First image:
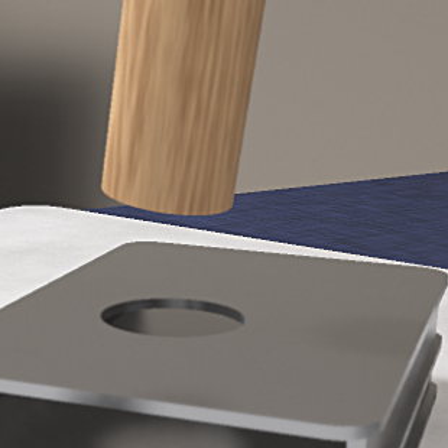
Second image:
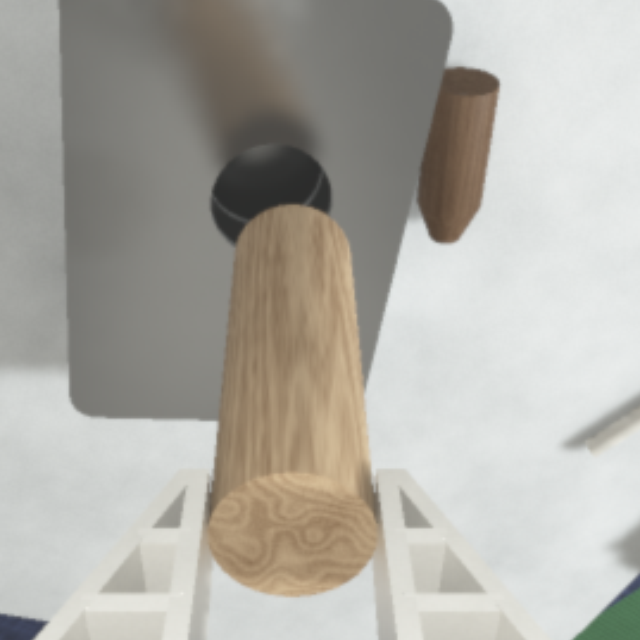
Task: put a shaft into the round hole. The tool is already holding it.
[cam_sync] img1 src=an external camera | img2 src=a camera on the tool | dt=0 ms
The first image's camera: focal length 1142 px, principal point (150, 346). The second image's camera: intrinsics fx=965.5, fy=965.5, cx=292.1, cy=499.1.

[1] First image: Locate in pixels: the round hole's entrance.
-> (172, 316)
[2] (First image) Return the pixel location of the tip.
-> (167, 194)
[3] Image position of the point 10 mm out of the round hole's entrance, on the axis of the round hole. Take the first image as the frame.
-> (174, 269)
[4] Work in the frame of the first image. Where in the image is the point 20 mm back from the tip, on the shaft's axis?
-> (181, 96)
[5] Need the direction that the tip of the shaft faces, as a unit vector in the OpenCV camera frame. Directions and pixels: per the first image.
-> [-0.13, 0.91, 0.39]
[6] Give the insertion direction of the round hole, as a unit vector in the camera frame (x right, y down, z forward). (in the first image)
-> [-0.02, 0.96, 0.29]
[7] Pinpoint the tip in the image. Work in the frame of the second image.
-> (292, 260)
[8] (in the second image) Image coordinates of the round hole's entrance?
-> (271, 203)
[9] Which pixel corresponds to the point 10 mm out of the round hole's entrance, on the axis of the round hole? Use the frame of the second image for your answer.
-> (276, 223)
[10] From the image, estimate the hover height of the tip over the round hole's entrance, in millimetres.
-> 25
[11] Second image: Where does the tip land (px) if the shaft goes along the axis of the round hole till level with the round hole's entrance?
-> (279, 205)
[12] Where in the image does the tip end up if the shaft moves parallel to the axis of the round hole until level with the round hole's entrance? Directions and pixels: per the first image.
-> (164, 314)
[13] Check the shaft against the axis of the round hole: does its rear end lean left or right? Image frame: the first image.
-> Right
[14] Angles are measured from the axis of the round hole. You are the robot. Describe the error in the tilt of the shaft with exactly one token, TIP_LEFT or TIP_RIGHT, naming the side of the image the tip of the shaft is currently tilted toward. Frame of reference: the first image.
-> TIP_LEFT
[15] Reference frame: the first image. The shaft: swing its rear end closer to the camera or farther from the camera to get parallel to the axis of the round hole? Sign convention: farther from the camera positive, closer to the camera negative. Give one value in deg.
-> 6
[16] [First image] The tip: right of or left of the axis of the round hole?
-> Left
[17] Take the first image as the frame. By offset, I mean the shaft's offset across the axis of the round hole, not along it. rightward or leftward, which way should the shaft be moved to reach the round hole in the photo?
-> rightward
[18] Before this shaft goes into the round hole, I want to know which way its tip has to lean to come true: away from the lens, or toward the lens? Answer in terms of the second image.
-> Toward the lens
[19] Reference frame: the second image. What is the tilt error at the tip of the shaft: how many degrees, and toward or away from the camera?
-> 6° away from the camera
